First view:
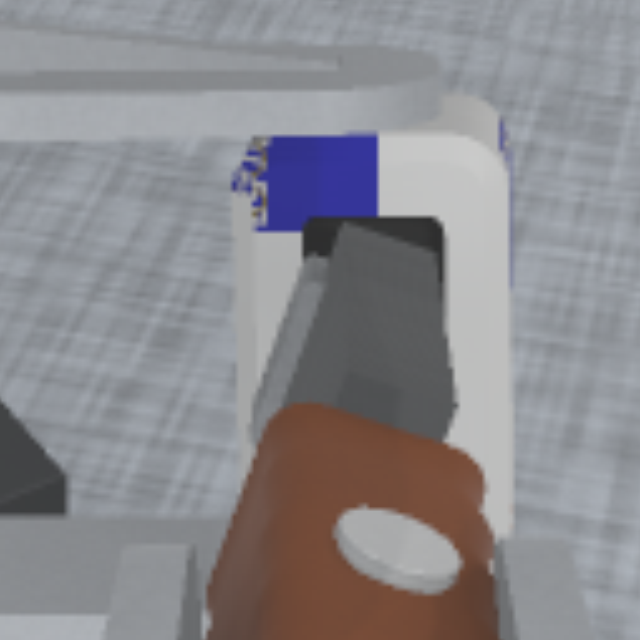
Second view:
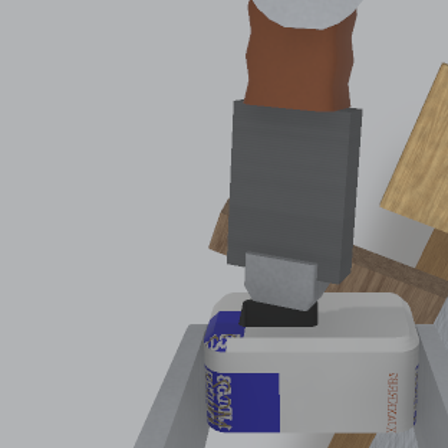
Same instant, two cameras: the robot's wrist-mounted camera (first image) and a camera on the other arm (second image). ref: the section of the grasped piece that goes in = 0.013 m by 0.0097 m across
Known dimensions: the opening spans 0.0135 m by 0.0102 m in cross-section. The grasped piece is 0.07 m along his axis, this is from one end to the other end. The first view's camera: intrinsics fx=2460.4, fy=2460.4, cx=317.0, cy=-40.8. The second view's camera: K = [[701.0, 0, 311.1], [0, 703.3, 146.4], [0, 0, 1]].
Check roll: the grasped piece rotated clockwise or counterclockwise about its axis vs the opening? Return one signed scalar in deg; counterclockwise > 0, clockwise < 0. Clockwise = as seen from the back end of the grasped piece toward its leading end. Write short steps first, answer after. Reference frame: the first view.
Across its leading end, its midline runs from (290, 324) to (390, 357)
Matched to the opening, that would run from (287, 342) to (393, 339)
So it's rolled about 20° clockwise
Answer: -20

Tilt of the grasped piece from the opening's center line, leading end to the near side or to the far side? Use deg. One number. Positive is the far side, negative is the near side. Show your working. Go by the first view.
Leading end at (340, 341)
30 mm back along its center line: (344, 513)
If it were straight, that would be at (303, 485)
The difference has a component of 17.6 px to the far side
At about 15.44 px/mm, that's 17.6 / 15.44 = 1.1 mm
Its back end leans asin(1.1 / 30) = 2° that way, so its leading end points to the near side
Answer: -2

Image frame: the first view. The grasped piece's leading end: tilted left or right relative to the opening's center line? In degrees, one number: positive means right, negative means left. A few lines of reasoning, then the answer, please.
Leading end at (340, 341)
30 mm back along its center line: (344, 513)
If it were straight, that would be at (303, 485)
The difference has a component of 45.9 px right
At about 16.23 px/mm, that's 45.9 / 16.23 = 2.8 mm
Its back end leans asin(2.8 / 30) = 5° that way, so its leading end points left
Answer: -5

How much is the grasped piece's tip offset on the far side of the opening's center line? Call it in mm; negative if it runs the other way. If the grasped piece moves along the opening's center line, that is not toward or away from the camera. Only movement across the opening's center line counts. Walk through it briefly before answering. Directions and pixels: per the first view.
The first view: leading end at (340, 341), opening at (374, 306)
The second view: leading end at (287, 298), opening at (279, 312)
Let g be the gap along the axis, d the offset away from the first view's camera, and s the offset to the right in the first view
s ≈ -1.8 mm
In the first view it looks 3.0 mm out along the axis: 0.29 g + 0.96 d + 0.02 s = 3.0
In the second view it looks 2.4 mm out along the axis: 0.89 g - 0.13 d + 0.44 s = 2.4
Solving: g = 3.9 mm, d = 2.0 mm
Answer: 2.0
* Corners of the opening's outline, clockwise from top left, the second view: (244, 299), (316, 299), (316, 326), (239, 326)
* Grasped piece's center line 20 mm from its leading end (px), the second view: (293, 187)
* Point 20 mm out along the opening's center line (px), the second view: (278, 207)
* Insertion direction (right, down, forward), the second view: [0.00, 0.97, 0.24]
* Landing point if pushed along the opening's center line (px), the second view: (287, 318)
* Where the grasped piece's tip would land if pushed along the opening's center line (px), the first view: (344, 325)
